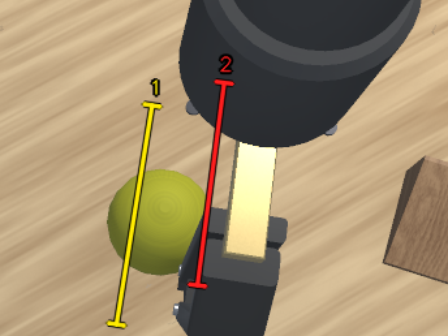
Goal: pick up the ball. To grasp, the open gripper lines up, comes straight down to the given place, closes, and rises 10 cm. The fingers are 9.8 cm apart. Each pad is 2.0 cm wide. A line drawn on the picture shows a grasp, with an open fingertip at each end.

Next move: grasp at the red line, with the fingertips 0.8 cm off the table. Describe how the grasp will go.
A finger catches its edge, and pushes it aside.
